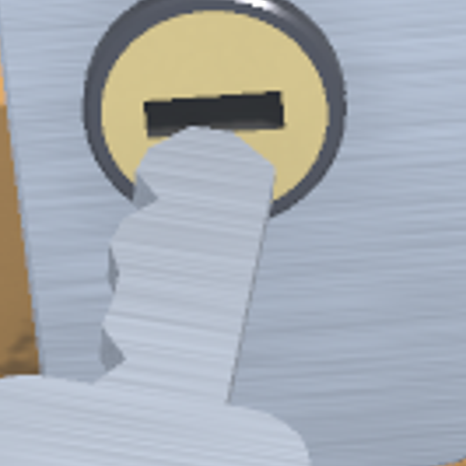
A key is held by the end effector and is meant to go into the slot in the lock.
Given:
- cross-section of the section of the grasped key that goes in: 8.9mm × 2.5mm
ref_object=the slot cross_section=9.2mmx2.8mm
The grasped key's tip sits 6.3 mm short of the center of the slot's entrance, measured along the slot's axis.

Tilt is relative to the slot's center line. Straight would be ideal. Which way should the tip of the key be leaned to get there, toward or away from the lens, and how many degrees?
Away from the lens, 9.1°
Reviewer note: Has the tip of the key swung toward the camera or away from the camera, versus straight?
The tip has swung 9.1° toward the camera.
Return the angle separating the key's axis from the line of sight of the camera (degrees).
36.6°
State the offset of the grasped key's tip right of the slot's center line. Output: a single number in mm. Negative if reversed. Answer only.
-0.2
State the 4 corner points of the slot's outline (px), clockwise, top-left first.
(143, 100), (281, 90), (285, 128), (147, 138)
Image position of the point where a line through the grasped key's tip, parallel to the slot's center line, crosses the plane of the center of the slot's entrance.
(211, 101)
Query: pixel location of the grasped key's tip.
(210, 145)
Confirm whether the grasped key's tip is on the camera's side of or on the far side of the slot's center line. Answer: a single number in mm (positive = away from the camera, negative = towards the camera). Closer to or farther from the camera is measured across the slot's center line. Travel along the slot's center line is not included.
-0.9
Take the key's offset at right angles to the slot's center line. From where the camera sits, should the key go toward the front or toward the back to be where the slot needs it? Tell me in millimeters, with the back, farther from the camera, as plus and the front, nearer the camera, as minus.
+0.9 mm
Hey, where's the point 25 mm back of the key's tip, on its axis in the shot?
(145, 406)
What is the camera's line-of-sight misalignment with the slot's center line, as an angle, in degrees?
26.1°
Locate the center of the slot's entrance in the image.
(214, 114)
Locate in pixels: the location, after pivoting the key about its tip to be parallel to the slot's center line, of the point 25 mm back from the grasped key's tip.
(205, 351)
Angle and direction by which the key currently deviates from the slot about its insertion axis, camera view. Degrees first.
10.0° clockwise
